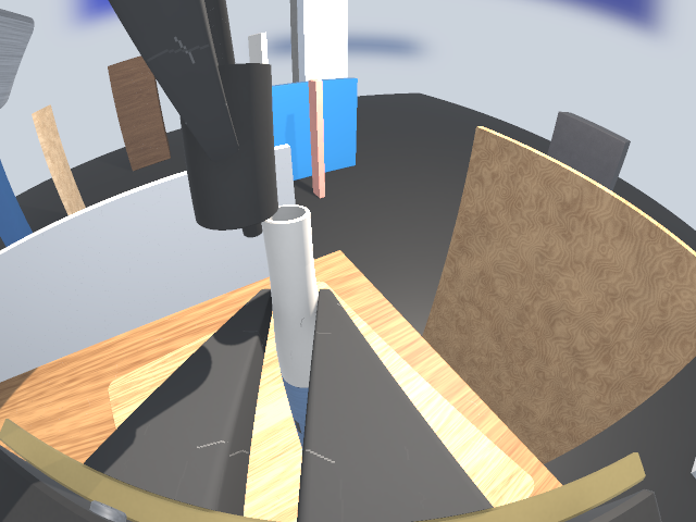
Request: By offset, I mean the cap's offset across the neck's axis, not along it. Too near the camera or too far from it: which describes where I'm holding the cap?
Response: Too near the camera.
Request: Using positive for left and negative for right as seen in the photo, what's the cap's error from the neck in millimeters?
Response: +9.0 mm
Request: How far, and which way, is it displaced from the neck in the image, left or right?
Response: 9.0 mm left
